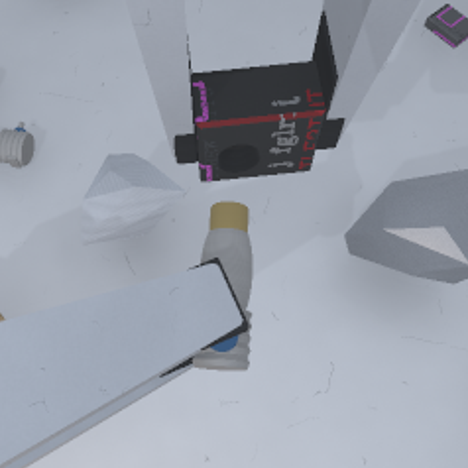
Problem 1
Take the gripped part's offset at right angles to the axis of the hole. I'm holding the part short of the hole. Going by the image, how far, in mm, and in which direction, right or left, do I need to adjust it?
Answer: 4.2 mm, right
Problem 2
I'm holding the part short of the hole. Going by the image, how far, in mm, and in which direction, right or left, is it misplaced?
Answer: 4.2 mm, left
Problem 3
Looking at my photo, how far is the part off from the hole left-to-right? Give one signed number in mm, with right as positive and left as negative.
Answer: -4.2 mm
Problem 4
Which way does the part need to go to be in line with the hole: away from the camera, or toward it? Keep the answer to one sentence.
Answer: It needs to go toward the camera.
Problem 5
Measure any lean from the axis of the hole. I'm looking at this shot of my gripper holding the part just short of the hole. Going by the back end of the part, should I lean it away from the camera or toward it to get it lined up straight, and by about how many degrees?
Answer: Toward the camera, 10°
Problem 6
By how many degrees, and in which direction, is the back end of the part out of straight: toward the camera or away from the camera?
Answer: 10°, away from the camera
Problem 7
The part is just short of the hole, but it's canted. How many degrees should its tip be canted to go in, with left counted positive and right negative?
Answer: +11°
